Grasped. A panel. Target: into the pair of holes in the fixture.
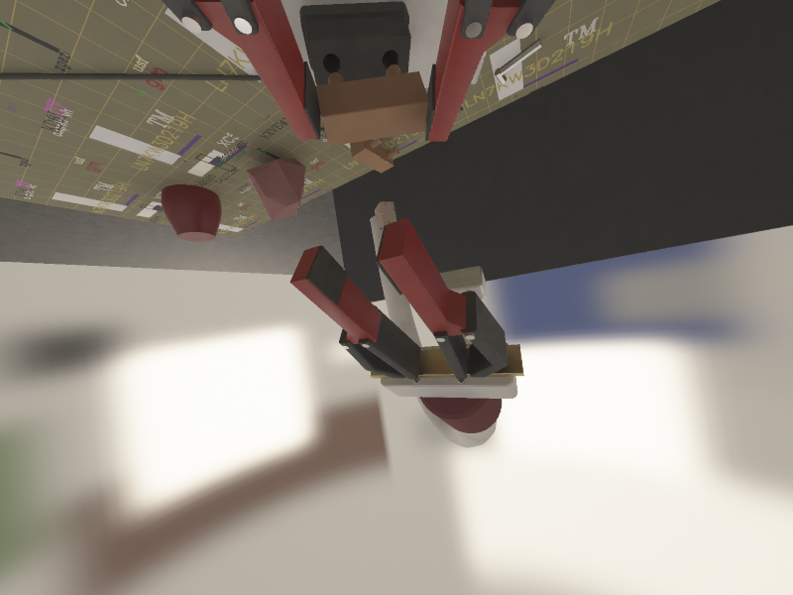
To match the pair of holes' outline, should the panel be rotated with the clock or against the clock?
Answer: with

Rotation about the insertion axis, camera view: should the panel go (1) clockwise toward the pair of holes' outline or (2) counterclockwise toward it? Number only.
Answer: 1

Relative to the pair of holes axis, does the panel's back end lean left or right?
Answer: right

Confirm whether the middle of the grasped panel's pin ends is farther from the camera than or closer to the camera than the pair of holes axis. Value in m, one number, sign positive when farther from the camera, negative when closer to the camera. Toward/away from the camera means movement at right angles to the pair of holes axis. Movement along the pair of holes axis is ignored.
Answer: +0.0033

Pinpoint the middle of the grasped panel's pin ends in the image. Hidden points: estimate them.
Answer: [364, 76]

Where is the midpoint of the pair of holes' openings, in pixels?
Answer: [361, 61]

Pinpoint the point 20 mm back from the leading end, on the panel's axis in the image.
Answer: [371, 103]

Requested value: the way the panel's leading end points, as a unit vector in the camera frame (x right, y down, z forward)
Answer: [-0.21, -0.94, 0.27]

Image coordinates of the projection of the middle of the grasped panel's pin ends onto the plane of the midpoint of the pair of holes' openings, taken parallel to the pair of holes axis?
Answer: [363, 68]
